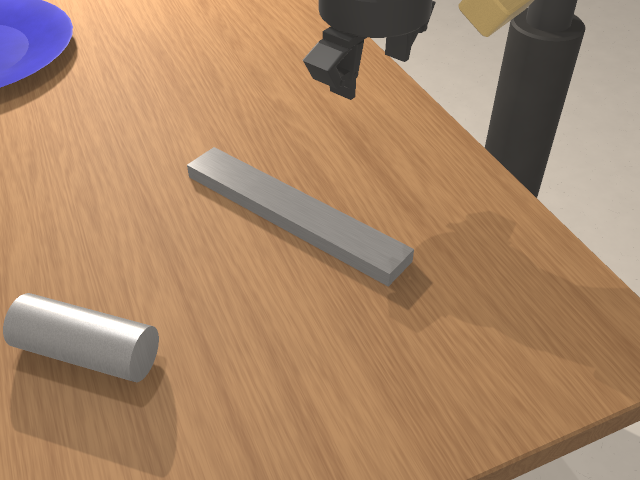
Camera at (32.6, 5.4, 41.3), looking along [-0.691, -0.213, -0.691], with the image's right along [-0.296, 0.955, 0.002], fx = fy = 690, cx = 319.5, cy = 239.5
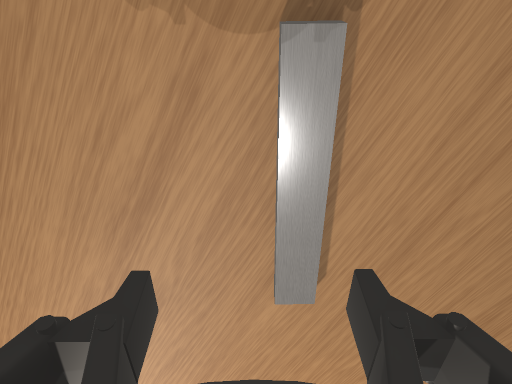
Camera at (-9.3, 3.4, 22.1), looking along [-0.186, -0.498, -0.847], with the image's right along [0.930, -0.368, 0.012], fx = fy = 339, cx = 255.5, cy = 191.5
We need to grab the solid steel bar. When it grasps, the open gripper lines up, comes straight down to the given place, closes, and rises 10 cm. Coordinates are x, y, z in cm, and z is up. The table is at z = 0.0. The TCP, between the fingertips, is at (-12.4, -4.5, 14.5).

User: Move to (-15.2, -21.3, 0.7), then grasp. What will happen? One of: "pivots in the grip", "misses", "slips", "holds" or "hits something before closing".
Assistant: pivots in the grip

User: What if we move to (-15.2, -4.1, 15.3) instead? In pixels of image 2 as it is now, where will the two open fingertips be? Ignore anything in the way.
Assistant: (63, 323) and (265, 322)

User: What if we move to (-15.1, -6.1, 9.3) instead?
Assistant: (150, 244) and (279, 243)

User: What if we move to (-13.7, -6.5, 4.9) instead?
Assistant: (192, 193) and (297, 193)
